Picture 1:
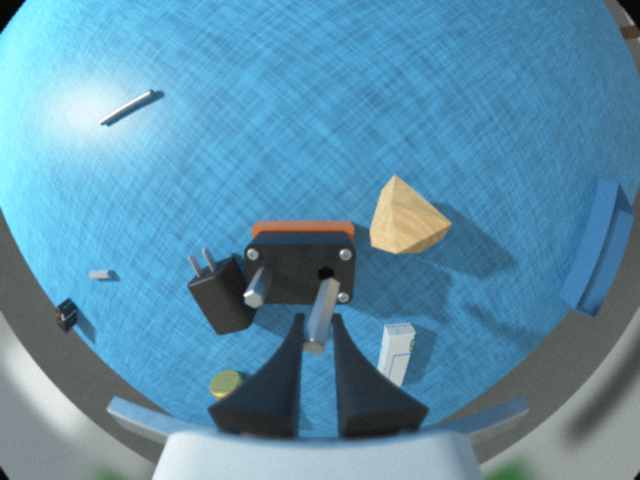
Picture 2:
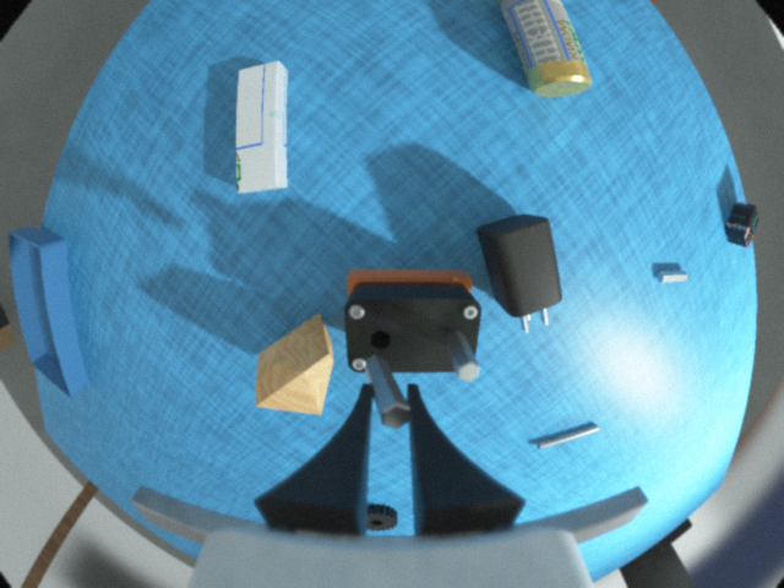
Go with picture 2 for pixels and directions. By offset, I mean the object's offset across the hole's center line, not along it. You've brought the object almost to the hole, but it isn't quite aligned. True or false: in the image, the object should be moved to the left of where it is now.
False

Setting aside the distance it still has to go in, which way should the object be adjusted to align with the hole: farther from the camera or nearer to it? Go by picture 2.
Nearer

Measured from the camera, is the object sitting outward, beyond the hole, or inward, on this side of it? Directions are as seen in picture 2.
Outward

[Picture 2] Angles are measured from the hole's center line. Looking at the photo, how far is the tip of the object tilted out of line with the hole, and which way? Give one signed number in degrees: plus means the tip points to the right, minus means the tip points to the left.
-11°

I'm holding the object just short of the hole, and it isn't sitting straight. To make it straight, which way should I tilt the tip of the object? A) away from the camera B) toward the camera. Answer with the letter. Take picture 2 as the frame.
B
